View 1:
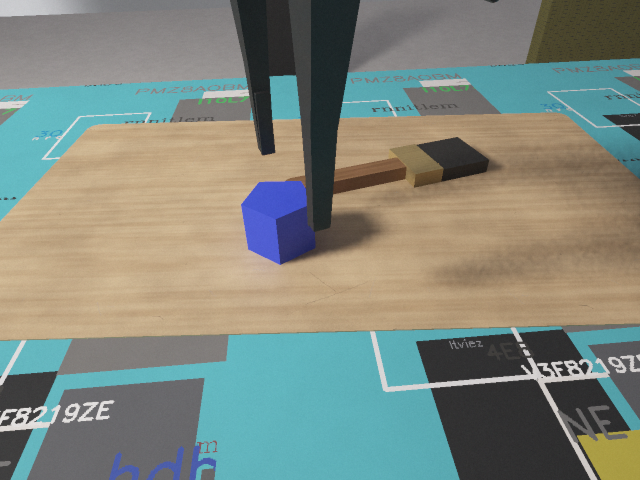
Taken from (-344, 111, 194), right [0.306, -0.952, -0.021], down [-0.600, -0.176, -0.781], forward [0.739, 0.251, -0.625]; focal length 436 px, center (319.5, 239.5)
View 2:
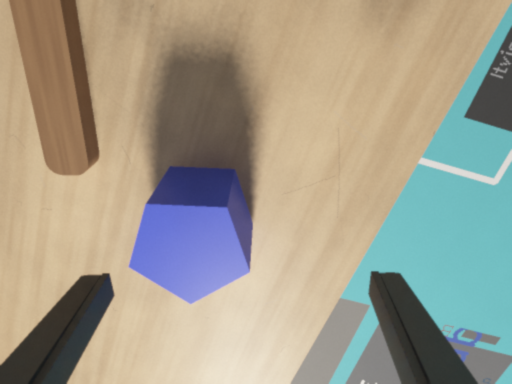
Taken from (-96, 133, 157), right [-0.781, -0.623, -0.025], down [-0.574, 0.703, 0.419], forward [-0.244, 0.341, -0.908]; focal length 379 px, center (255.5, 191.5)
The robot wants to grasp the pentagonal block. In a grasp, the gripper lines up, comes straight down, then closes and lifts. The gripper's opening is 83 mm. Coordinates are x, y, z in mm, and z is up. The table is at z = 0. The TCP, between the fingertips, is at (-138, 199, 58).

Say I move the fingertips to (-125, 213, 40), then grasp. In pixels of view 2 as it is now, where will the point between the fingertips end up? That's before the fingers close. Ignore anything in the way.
(190, 258)

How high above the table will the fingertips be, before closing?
40 mm

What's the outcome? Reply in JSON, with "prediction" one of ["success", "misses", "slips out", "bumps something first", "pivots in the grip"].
{"prediction": "misses"}

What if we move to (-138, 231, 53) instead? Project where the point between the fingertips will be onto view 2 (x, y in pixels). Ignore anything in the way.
(185, 329)

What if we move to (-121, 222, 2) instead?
(188, 218)

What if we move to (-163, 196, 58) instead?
(303, 317)

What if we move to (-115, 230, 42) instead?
(142, 276)

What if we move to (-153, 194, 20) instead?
(279, 236)

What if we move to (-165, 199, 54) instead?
(301, 315)
